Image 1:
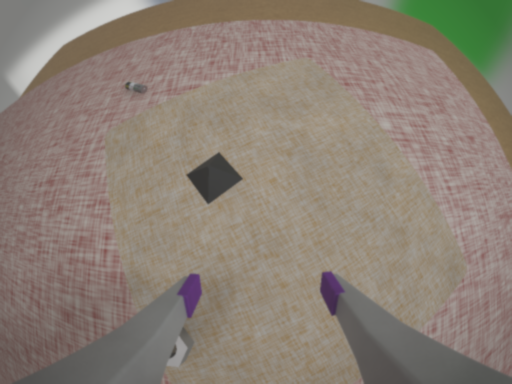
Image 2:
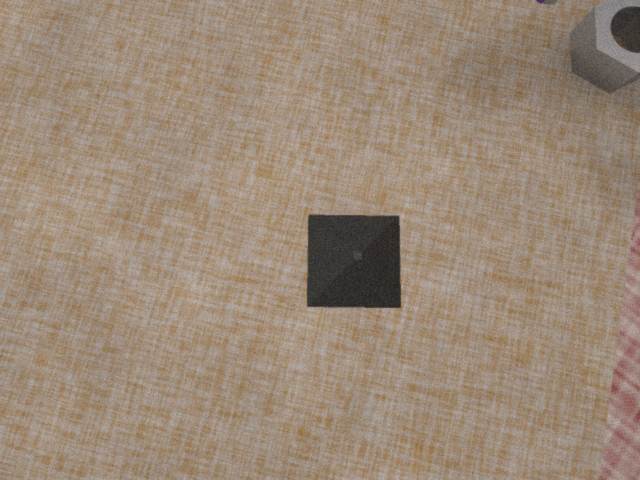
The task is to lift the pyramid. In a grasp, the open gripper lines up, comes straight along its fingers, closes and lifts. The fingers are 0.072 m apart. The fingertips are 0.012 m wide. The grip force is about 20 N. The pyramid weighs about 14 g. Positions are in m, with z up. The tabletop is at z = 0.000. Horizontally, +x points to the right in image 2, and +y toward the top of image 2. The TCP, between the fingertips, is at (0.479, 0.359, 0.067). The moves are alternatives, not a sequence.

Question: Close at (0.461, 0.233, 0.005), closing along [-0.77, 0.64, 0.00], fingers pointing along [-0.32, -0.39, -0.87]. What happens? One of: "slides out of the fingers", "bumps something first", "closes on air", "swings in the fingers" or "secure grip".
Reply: bumps something first

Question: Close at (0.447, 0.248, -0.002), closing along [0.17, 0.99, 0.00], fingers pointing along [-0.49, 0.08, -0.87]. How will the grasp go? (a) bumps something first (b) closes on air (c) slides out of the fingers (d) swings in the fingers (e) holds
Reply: a
